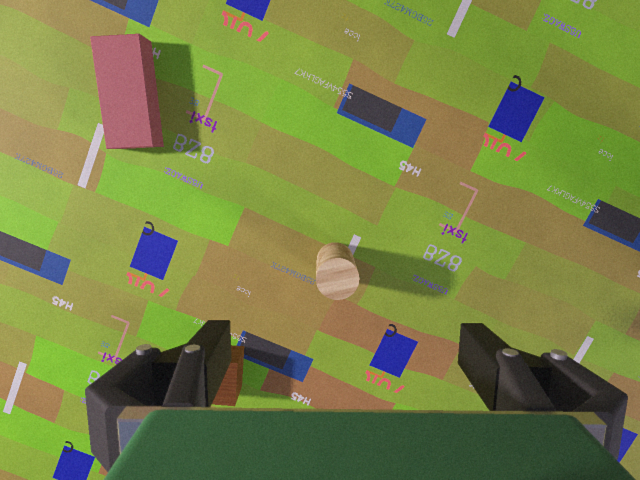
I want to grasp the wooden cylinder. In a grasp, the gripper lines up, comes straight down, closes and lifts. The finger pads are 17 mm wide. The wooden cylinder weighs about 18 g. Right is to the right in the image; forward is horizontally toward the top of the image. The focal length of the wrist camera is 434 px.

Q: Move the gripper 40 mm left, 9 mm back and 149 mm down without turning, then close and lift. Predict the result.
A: A finger hits the wooden cylinder on the way in.

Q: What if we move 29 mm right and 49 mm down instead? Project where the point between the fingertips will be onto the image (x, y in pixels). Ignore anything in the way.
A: (397, 300)

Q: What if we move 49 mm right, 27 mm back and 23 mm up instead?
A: (489, 443)

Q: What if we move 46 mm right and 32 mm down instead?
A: (441, 312)

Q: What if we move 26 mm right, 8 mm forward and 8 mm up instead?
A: (416, 331)

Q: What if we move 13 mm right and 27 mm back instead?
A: (375, 405)

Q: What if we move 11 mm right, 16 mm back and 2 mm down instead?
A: (371, 376)

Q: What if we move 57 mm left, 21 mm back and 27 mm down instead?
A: (216, 359)

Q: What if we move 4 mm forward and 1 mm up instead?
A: (345, 333)
